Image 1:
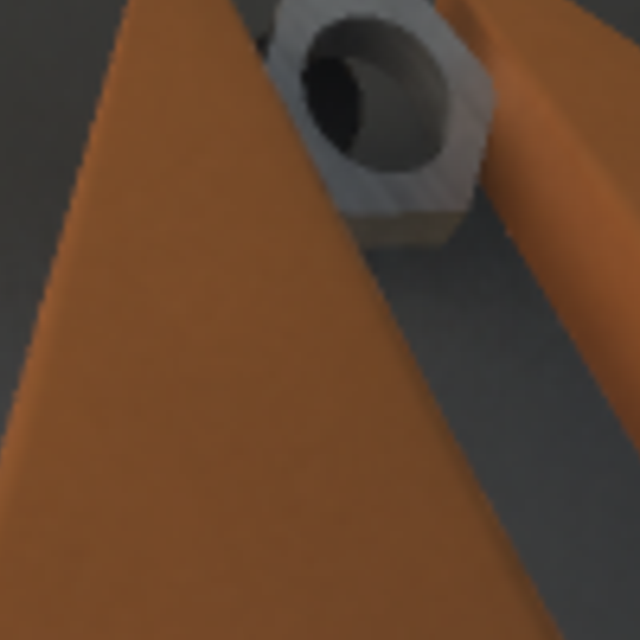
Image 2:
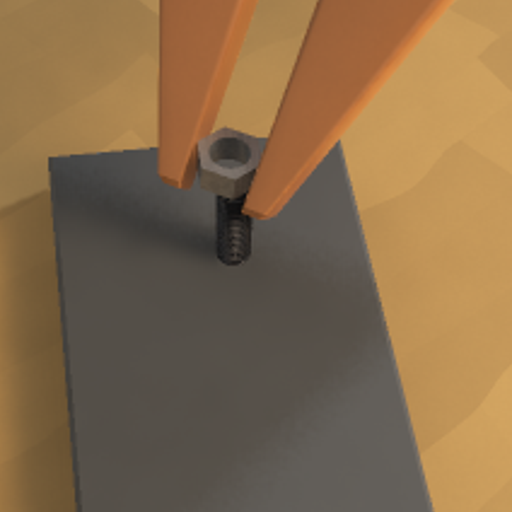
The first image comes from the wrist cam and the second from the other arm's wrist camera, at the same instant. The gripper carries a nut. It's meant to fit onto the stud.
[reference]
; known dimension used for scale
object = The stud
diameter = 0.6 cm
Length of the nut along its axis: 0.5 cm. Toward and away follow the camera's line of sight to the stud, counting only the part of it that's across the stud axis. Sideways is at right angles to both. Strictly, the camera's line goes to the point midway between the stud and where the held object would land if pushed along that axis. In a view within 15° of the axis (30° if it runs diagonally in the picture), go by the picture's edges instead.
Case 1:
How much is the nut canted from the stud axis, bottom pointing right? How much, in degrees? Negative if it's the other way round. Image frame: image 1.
0
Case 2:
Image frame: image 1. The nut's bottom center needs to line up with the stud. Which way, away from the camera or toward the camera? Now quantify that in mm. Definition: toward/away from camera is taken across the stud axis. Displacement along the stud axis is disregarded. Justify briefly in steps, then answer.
Image 1: bottom at (353, 132), stud at (300, 92)
Image 2: bottom at (228, 174), stud at (234, 188)
Let g be the gap along the axis, d the offset away from image 1's camera, and s the offset to the right in image 1
s ≈ 2.7 mm
In image 1 it looks 0.0 mm out along the axis: 0.43 g + 0.9 d - 0.02 s = 0.0
In image 2 it looks 2.1 mm out along the axis: 0.65 g - 0.34 d + 0.68 s = 2.1
Solving: g = 0.4 mm, d = -0.1 mm
So: 0.1 mm away
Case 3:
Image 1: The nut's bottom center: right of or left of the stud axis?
Right
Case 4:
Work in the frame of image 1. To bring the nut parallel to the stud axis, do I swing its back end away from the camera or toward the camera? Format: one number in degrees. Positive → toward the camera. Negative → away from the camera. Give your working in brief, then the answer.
If it were straight, the nut would be seen about 25° from end-on
It's seen about 23° from end-on
Its back end leans 25 - 23 = 2° toward the camera, so its bottom points away from the camera
So: -2
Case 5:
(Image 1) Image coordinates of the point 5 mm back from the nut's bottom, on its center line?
(376, 93)
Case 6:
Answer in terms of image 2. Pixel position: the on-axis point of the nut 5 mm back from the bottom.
(229, 153)
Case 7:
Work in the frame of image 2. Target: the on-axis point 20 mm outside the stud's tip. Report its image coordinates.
(237, 98)
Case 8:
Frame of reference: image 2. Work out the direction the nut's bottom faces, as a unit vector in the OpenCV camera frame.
[-0.08, 0.56, 0.82]
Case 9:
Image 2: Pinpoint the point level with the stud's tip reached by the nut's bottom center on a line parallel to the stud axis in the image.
(228, 176)
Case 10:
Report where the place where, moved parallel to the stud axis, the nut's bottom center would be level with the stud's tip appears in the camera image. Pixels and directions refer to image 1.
(351, 135)
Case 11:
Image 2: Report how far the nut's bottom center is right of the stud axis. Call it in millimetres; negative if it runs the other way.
-1.1
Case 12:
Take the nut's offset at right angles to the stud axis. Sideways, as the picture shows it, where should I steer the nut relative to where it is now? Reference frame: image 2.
Further right
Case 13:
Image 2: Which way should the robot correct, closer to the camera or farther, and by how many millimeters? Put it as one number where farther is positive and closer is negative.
-2.5 mm
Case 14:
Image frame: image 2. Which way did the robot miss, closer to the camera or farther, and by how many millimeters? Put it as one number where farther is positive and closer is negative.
+2.5 mm
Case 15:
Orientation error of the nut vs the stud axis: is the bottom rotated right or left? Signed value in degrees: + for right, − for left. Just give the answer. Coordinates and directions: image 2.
-2
